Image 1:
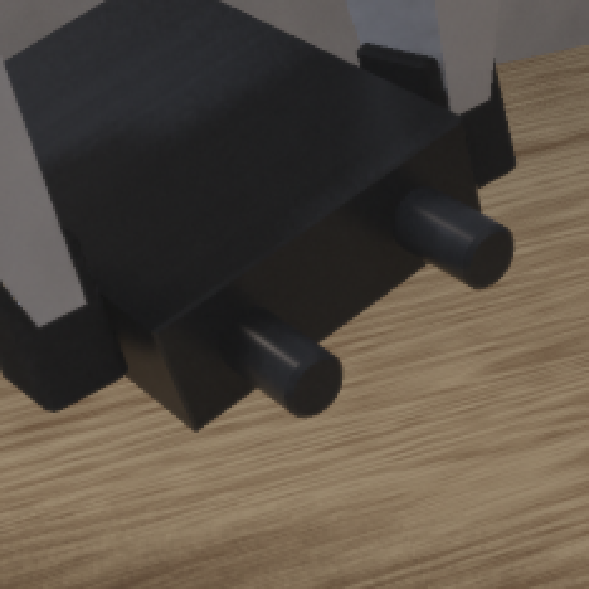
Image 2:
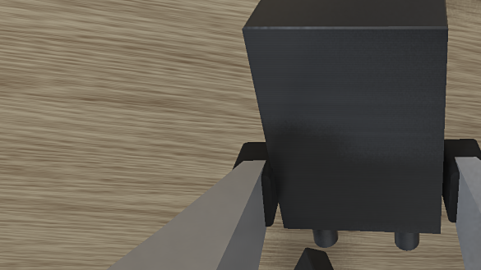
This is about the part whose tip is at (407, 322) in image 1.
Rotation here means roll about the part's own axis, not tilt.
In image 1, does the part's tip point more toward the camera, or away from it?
toward
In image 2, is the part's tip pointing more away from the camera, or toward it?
away
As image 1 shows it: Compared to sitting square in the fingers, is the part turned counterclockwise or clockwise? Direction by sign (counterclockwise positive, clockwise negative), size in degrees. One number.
6
